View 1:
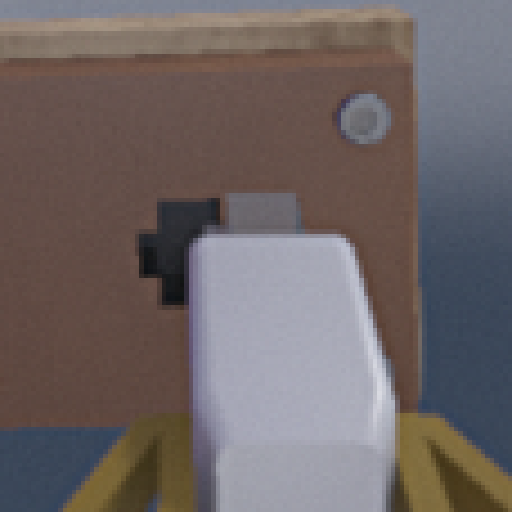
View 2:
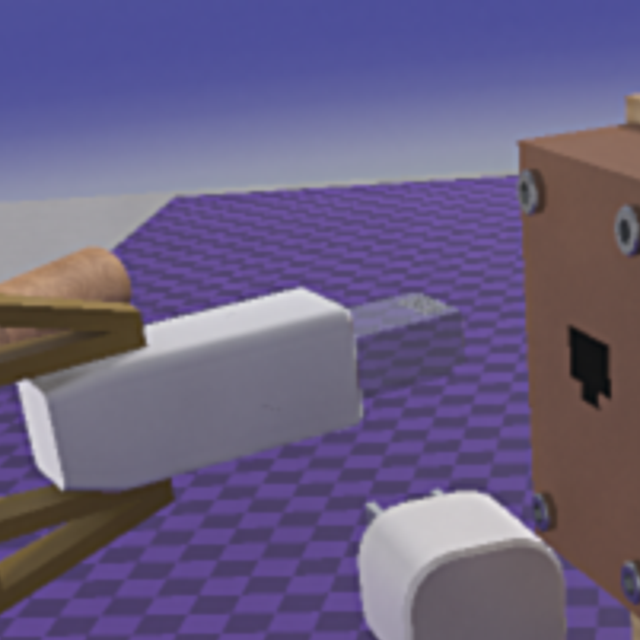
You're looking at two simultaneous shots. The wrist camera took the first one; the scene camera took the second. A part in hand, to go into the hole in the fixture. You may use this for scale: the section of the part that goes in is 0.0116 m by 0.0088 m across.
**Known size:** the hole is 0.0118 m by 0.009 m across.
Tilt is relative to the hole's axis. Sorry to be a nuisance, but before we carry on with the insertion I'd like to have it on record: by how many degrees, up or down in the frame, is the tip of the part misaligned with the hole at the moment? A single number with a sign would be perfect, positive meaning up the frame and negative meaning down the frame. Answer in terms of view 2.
+4°
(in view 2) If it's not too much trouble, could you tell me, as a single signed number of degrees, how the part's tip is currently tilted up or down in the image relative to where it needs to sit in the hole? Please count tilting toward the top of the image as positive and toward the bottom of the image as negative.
+4°
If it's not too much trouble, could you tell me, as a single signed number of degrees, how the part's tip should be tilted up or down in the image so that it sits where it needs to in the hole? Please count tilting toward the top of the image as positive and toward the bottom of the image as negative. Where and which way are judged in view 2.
-4°
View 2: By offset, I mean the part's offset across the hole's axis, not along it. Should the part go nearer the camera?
Yes
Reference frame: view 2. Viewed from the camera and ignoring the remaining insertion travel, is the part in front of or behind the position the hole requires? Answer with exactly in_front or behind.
behind
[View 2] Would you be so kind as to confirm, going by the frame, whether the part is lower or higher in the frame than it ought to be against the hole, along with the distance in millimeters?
Higher, 7.4 mm
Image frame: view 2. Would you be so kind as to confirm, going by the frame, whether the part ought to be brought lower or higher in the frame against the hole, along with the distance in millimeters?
Lower, 7.4 mm
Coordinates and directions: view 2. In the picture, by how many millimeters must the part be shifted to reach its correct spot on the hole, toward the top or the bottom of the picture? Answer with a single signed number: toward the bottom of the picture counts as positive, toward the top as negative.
+7.4 mm
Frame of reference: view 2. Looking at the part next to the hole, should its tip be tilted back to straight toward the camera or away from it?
Its tip should be tilted back toward the camera.
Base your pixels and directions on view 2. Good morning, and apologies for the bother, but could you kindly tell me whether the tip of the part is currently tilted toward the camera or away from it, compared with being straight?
Away
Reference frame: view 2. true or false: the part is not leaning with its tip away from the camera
false
